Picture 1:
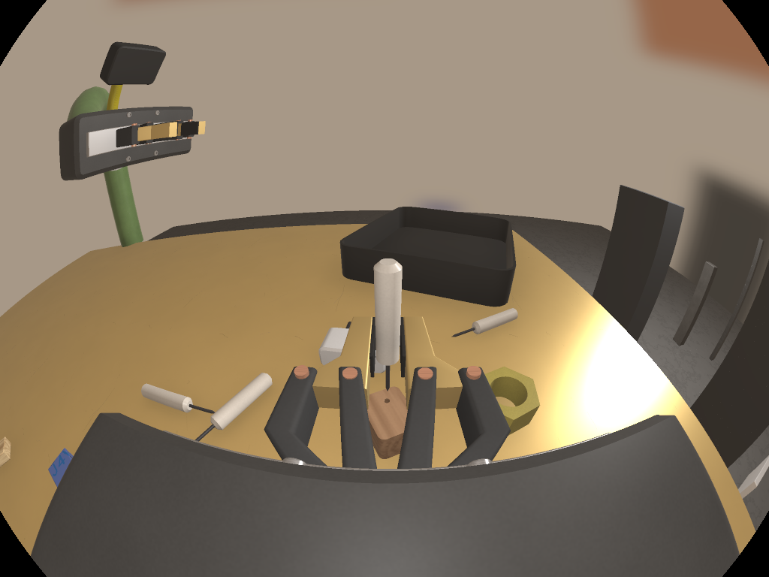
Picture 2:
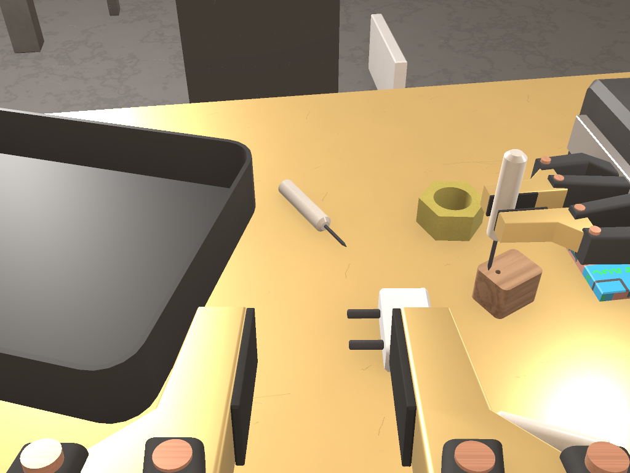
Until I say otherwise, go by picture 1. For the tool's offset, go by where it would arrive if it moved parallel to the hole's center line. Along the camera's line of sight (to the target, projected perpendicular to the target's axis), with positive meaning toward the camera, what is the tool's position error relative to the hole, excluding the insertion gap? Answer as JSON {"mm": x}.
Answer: {"mm": -5}
